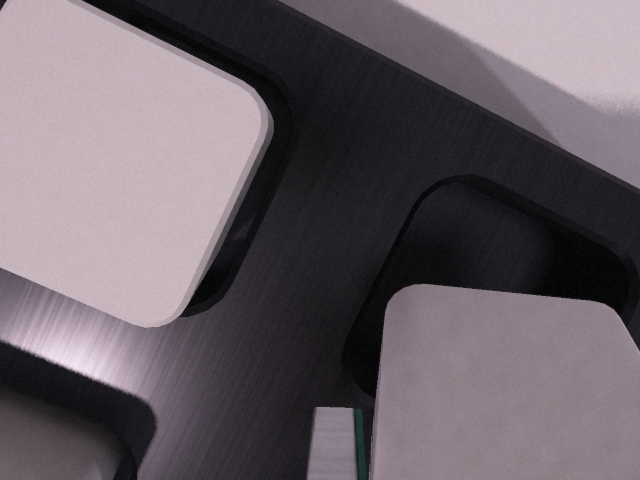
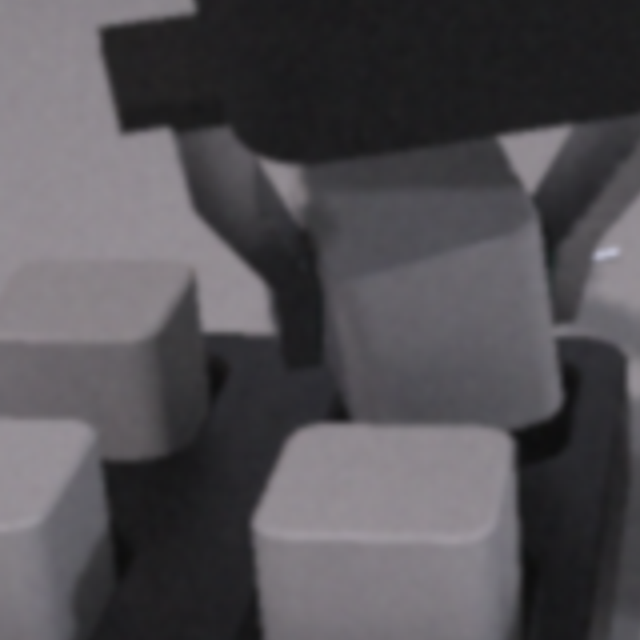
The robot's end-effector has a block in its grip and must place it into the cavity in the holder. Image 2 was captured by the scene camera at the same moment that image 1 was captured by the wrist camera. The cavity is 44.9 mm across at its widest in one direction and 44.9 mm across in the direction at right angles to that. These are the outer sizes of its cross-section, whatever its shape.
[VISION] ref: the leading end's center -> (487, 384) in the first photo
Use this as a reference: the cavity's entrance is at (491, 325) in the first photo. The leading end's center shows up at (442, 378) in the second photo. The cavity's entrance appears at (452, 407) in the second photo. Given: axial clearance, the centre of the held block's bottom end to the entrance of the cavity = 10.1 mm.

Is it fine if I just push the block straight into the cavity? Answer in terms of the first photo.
Not yet. Tilt the block's tail end 10 deg to the right and 16 deg toward the top of the picture, pivoting on its leading end. Turn it 23 deg clockwise, as seen from its tail end. Shift the block 3.8 mm to the right and 7.2 mm toward the top of the picture. Then push it straight in.
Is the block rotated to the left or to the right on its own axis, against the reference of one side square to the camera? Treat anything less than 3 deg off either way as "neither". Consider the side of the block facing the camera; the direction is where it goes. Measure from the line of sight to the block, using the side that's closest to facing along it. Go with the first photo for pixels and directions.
Right
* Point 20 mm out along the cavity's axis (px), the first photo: (534, 364)
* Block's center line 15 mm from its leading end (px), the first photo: (499, 447)
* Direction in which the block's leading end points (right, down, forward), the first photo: [0.11, -0.43, 0.89]
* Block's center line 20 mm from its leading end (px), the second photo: (428, 299)
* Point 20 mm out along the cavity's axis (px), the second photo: (447, 311)
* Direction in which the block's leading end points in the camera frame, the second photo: [0.16, 0.72, 0.68]
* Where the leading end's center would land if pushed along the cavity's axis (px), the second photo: (445, 426)
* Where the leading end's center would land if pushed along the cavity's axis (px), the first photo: (470, 363)
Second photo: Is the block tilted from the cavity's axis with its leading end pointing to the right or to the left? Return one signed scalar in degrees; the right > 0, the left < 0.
5
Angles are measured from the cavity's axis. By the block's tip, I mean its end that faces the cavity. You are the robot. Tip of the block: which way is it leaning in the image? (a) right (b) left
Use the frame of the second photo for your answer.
a
